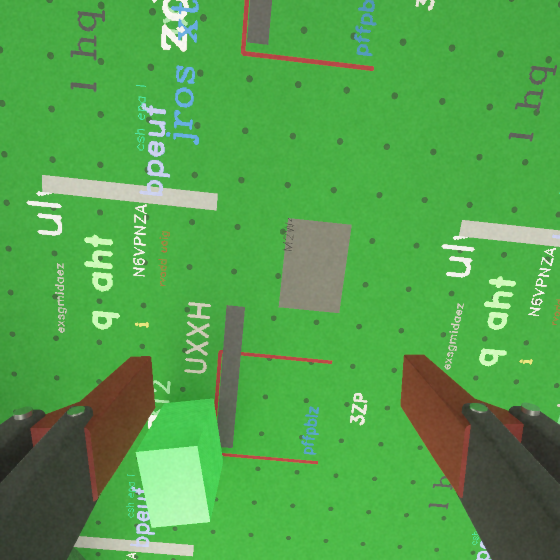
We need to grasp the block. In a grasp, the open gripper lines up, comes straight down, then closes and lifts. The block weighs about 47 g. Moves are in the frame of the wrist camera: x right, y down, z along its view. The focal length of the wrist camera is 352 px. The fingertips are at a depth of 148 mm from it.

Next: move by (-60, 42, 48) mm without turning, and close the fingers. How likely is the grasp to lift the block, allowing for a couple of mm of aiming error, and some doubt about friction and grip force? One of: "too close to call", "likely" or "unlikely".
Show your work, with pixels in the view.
Open fingertips: (76, 432) and (264, 430)
Their height above the table: 12 mm
Way in: clear.
The fingers overlap it by 30 mm from their tips.
Width at the pads: 30 mm
Once gripped, the pads press on it head-on.
Weight: about 47 g
Center of mass: (185, 457), 11 mm horizontally from the middle of where it's gripped
The pads can hold that.
Answer: likely

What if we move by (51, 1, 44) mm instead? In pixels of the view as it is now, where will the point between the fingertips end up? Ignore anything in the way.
(371, 360)

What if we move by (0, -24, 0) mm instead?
(278, 324)

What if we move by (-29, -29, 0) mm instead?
(210, 313)

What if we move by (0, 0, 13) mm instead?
(278, 373)

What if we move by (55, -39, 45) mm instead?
(378, 287)

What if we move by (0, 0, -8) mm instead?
(277, 388)
